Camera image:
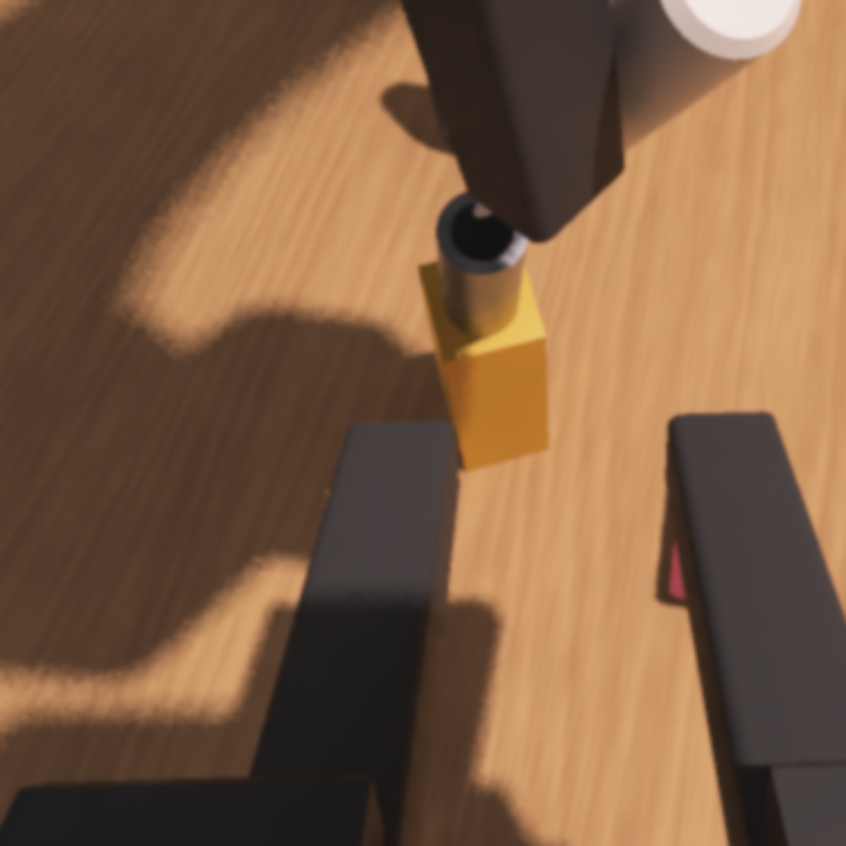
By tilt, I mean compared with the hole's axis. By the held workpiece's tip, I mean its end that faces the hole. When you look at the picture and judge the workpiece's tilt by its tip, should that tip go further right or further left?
The tip should go further right.

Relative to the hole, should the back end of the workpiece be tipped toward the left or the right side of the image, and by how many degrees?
Toward the left side, 12 degrees

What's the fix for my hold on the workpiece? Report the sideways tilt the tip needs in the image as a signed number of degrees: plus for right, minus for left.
12°

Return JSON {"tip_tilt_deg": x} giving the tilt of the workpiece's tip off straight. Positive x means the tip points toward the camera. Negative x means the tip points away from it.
{"tip_tilt_deg": -12}
